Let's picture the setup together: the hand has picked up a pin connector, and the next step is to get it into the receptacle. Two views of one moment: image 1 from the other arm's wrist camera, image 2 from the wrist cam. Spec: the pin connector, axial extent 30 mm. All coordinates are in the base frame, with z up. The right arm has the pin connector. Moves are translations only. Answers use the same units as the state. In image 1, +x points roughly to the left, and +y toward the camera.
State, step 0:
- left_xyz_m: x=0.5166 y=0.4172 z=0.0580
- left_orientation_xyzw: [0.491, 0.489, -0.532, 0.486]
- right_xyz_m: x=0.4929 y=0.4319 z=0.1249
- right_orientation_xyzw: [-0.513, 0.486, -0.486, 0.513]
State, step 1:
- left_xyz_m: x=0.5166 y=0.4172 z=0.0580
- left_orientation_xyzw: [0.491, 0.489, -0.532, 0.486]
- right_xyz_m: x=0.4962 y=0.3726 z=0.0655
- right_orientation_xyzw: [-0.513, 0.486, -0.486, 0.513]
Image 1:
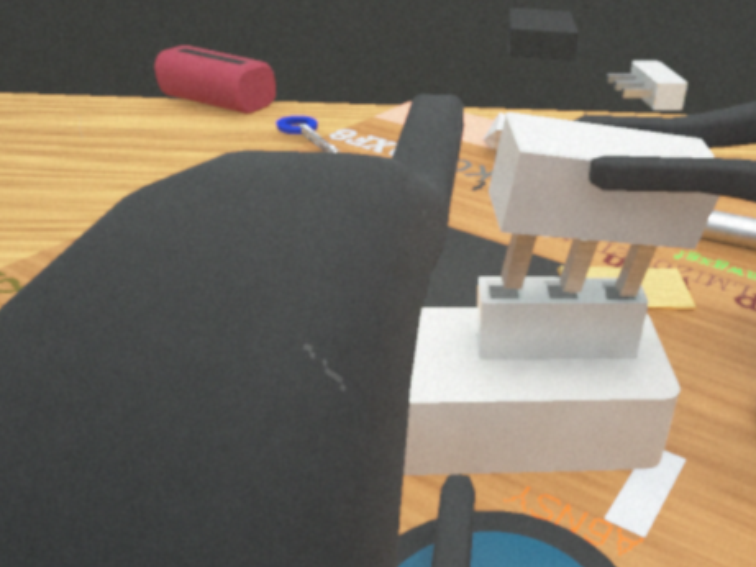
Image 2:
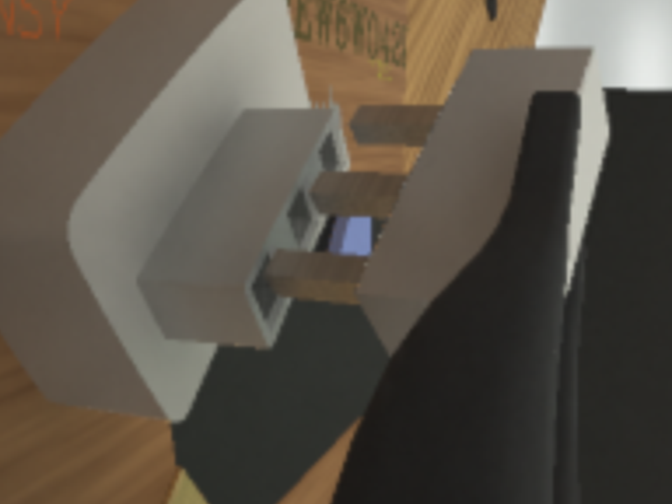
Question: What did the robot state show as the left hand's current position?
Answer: x=0.5166 y=0.4172 z=0.0580
